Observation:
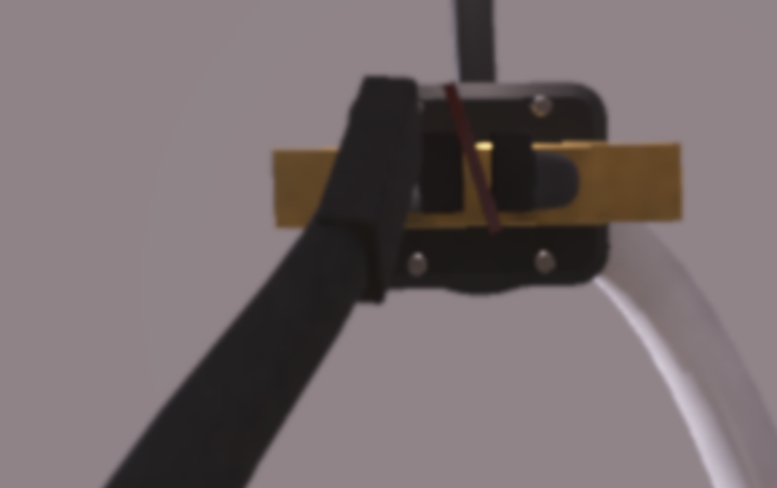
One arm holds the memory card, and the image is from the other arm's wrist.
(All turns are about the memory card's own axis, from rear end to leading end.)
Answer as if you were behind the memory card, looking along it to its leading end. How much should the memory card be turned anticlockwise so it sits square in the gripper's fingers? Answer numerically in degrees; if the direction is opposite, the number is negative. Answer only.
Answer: 17
